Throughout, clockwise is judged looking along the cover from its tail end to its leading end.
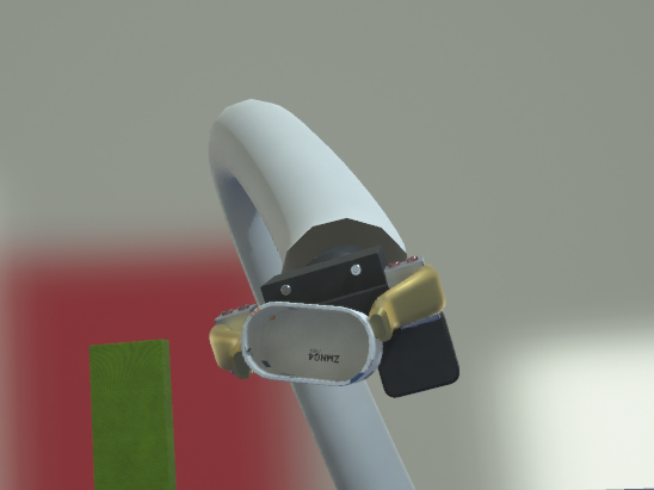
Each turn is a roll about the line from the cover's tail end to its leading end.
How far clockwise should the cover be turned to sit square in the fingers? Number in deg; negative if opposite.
20
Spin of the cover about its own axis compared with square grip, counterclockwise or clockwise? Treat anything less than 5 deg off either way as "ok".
Counterclockwise
